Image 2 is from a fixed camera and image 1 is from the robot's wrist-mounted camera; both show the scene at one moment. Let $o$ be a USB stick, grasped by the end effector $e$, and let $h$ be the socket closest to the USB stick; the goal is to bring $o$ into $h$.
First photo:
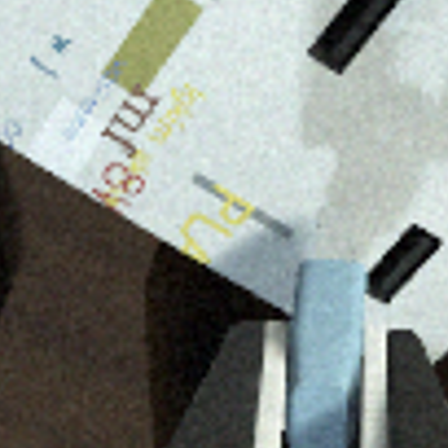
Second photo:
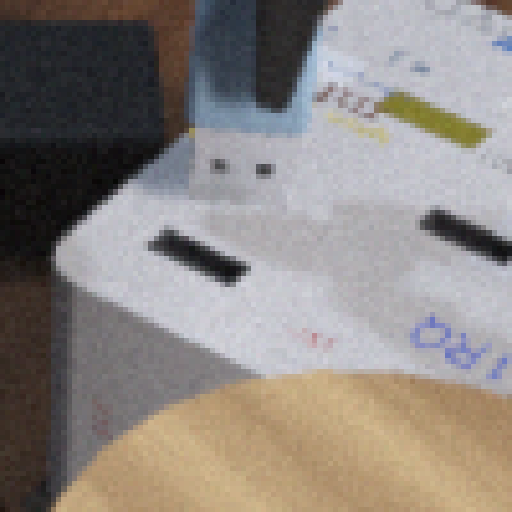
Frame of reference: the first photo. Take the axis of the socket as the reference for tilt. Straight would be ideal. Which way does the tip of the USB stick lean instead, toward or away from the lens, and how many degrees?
Away from the lens, 2.0°

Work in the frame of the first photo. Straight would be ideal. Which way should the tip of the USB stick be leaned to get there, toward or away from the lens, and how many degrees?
Toward the lens, 2.0°

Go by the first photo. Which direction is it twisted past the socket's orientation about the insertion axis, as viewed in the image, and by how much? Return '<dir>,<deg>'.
counterclockwise,31.5

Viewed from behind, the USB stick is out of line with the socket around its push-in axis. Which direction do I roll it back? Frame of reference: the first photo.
Clockwise

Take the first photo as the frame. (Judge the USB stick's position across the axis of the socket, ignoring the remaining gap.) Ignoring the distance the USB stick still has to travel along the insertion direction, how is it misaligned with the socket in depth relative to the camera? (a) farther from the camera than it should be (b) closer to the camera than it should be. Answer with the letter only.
b

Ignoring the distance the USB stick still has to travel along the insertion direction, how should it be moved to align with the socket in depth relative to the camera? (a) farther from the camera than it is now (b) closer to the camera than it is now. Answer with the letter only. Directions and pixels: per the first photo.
a

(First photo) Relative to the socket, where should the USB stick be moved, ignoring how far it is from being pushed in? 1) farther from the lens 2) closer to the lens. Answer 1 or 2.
1

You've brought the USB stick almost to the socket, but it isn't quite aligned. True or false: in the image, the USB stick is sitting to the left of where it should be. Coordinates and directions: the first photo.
True
